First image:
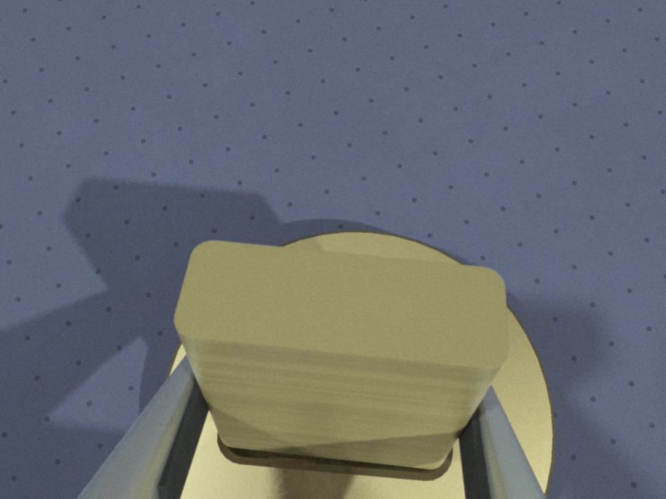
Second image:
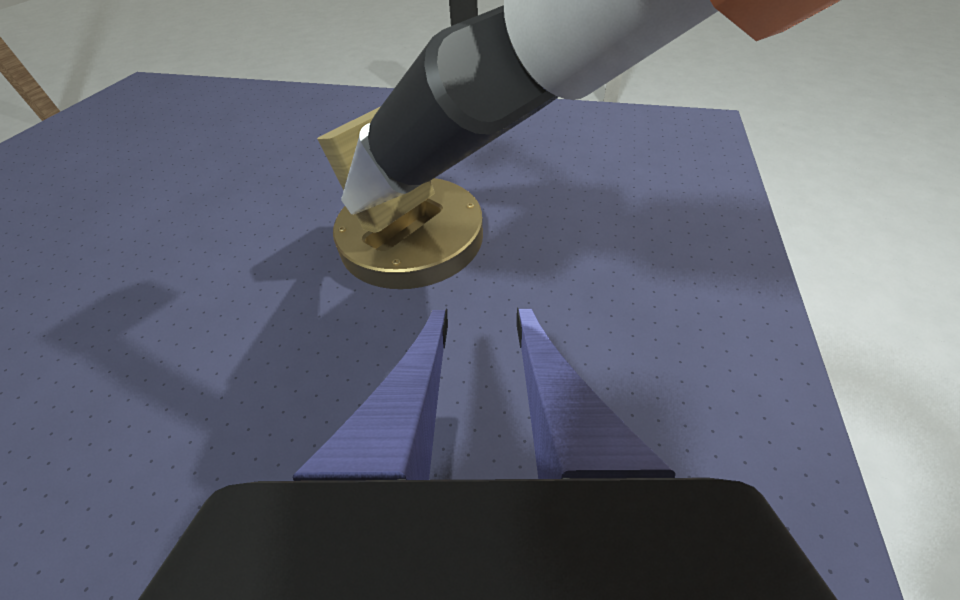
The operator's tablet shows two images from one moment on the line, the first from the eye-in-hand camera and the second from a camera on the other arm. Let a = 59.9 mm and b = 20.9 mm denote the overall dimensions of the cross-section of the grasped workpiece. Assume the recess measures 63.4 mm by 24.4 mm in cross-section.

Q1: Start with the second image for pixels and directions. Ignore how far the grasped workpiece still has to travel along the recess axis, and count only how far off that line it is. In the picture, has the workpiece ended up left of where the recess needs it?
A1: Yes
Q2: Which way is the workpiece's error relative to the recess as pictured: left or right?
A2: Left
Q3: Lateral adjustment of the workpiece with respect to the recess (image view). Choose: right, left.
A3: Right
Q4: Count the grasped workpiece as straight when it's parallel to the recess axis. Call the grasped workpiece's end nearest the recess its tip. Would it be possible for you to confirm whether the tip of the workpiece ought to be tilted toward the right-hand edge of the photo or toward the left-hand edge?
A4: It ought to be tilted toward the left-hand edge.
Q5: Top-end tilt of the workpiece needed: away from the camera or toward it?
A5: The top end needs tilting 15° toward the camera.
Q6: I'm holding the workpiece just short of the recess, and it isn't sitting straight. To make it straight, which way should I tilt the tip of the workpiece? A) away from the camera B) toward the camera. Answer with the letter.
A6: A
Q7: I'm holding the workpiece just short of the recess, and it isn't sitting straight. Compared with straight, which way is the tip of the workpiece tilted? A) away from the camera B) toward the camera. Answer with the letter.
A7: B
